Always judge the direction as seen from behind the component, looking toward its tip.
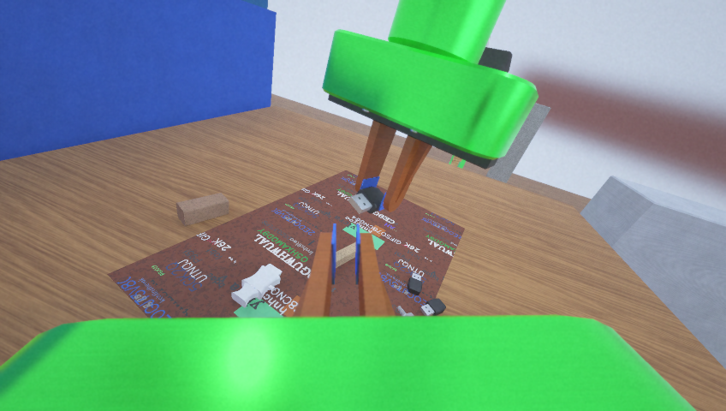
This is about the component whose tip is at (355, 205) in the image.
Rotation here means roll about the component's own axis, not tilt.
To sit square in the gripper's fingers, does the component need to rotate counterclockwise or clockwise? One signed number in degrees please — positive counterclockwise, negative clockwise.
-19
